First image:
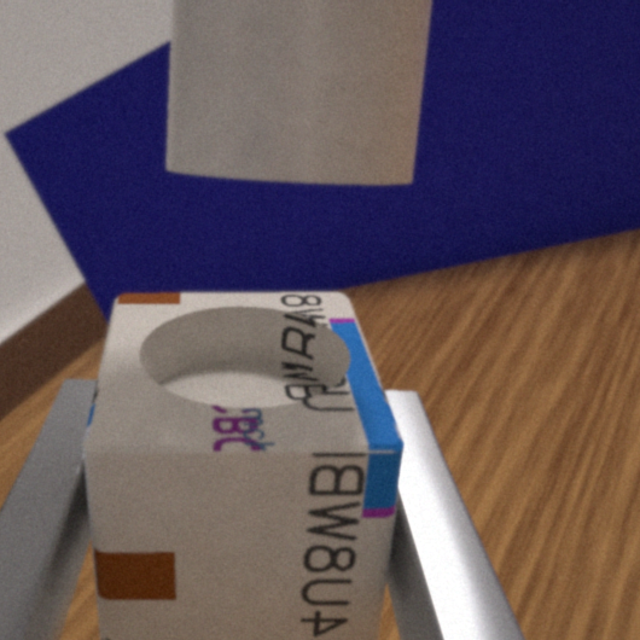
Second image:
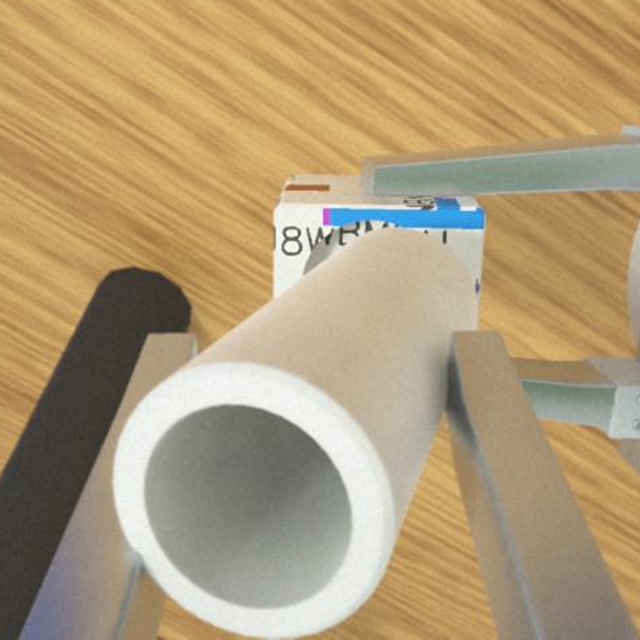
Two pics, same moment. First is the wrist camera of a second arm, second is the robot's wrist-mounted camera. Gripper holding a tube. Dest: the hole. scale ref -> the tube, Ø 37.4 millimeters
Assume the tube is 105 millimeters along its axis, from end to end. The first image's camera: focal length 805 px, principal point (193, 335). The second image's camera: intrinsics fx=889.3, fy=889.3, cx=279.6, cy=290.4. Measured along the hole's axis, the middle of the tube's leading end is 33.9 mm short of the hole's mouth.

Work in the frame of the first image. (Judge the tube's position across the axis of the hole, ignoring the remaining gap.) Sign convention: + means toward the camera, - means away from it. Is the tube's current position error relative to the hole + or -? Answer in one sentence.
The error is +.

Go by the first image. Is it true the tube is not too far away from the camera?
Yes

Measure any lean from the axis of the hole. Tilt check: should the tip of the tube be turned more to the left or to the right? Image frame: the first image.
right

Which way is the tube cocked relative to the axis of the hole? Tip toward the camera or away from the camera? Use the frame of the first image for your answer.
toward
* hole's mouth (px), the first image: (244, 351)
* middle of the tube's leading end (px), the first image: (287, 174)
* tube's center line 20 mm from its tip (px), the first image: (297, 37)
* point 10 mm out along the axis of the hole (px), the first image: (245, 300)
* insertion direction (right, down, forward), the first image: [0.01, 0.89, 0.46]
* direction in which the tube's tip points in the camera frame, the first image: [-0.04, 0.97, 0.25]
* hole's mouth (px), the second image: (369, 287)
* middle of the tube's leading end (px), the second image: (396, 306)
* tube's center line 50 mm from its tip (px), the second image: (346, 372)
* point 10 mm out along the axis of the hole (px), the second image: (370, 298)
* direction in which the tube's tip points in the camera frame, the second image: [0.30, -0.22, 0.93]
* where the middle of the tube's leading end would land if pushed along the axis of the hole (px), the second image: (390, 268)
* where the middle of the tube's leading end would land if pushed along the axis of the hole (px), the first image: (278, 366)

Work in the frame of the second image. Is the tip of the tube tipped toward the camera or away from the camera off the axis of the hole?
away

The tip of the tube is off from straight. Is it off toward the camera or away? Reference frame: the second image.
away
